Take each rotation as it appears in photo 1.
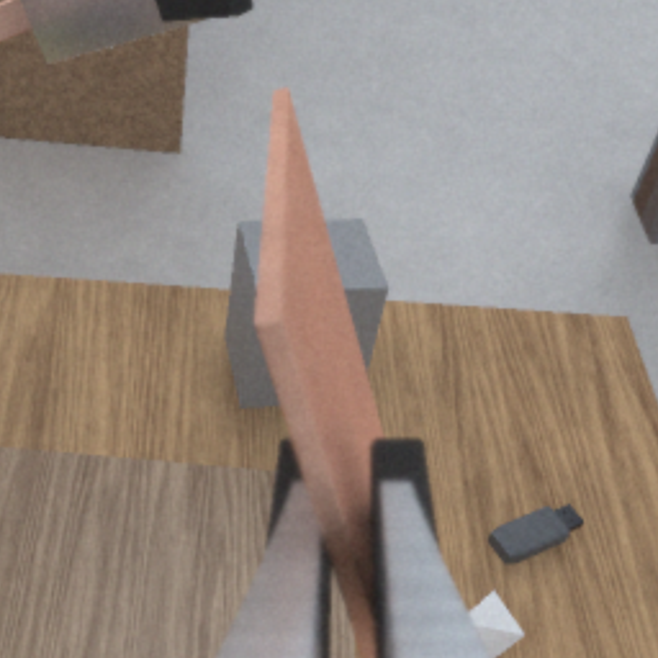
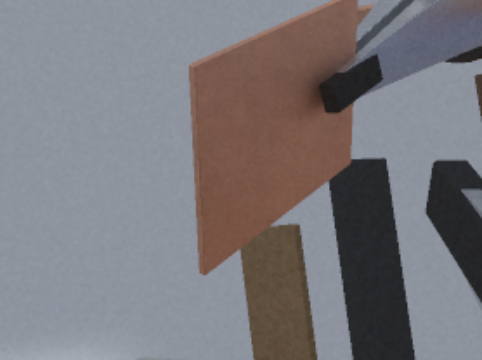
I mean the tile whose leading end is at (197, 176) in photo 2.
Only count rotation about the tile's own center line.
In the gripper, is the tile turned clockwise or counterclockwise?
Counterclockwise

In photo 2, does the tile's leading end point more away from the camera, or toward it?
Toward
